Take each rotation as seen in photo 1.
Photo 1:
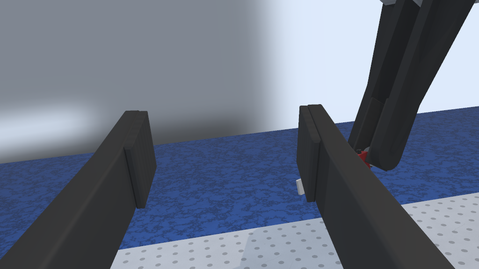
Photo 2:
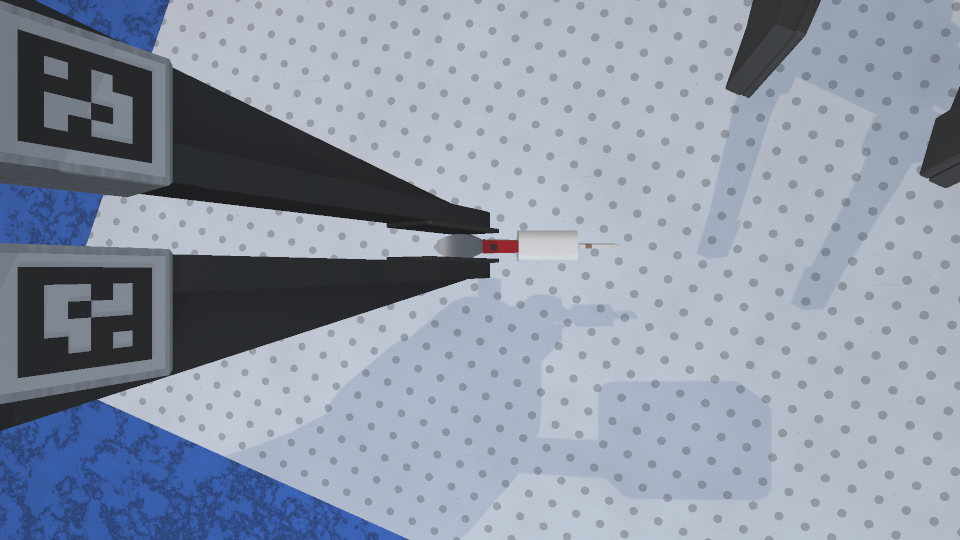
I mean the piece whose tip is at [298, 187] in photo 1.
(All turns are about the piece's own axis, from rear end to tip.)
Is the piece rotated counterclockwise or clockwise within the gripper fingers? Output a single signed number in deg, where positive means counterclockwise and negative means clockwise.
6
